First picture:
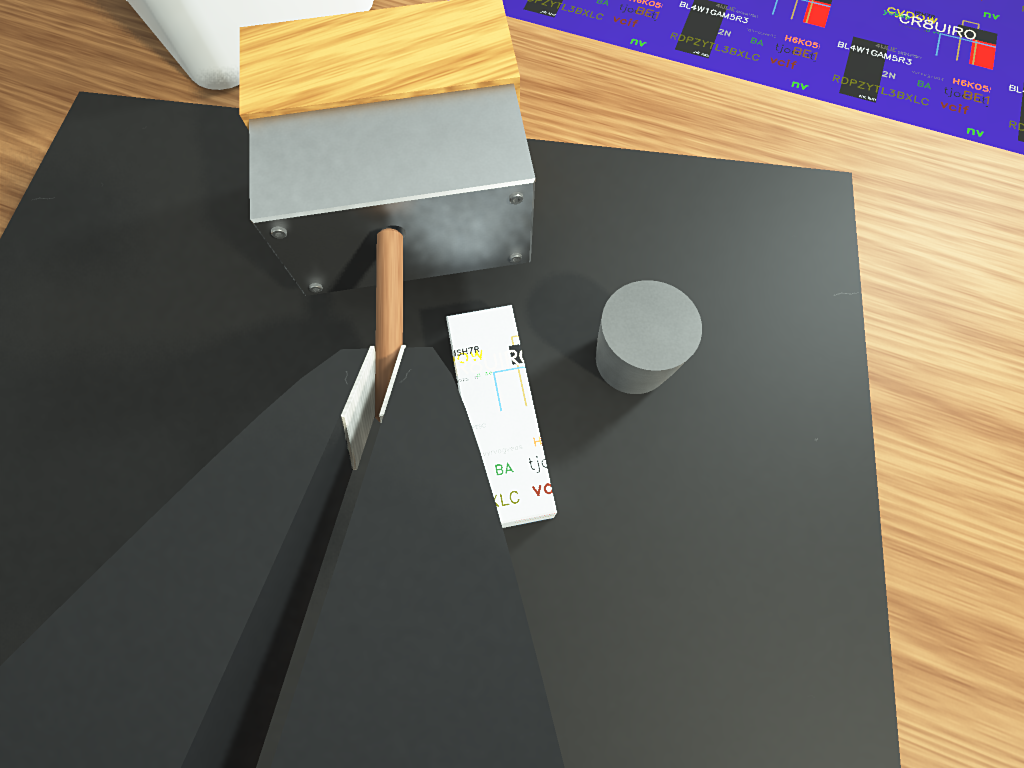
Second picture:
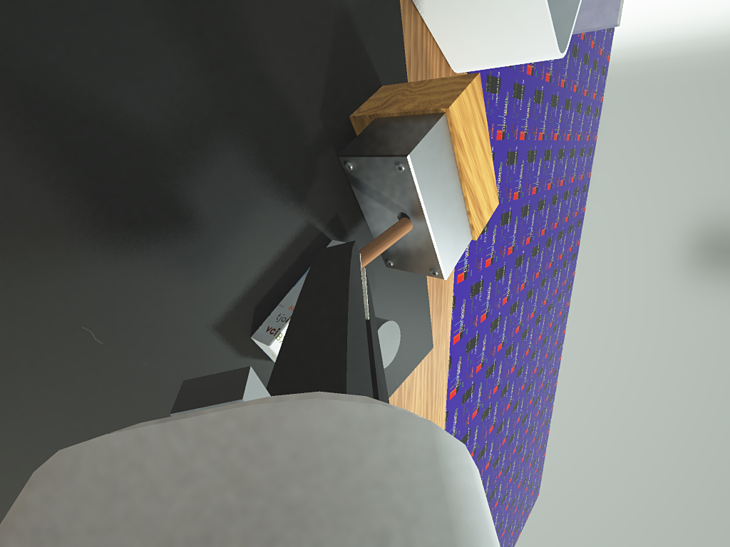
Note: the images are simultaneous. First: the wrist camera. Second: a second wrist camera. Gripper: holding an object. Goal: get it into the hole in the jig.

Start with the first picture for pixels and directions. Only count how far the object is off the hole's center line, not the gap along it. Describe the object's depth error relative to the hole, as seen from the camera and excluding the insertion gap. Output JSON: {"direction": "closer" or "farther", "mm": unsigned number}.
{"direction": "closer", "mm": 4.6}
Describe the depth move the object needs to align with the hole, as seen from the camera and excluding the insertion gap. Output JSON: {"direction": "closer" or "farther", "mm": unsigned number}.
{"direction": "farther", "mm": 4.6}
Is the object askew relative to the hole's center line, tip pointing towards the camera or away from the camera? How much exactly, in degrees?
Towards, 11°
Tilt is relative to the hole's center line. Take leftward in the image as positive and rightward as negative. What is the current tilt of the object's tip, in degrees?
-6°
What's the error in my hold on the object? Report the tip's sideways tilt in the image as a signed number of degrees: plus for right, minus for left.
6°
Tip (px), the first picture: (390, 232)
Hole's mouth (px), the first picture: (392, 233)
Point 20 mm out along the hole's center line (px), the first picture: (399, 293)
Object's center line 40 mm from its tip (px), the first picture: (389, 370)
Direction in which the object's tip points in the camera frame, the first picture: [-0.03, -0.98, 0.17]
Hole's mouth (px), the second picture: (403, 218)
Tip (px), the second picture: (408, 222)
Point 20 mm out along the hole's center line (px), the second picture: (382, 244)
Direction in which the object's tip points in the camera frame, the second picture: [0.71, -0.56, 0.43]
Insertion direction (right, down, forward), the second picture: [0.54, -0.70, 0.46]
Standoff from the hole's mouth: 3.0 mm
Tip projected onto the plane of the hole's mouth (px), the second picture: (411, 218)
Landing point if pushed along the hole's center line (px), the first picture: (389, 223)
